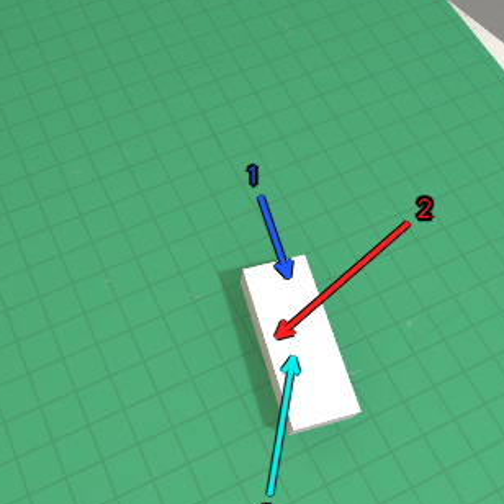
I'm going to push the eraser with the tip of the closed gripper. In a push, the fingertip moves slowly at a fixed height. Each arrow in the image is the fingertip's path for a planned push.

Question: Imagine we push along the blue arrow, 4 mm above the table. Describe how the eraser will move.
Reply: It slides along with almost no turn.
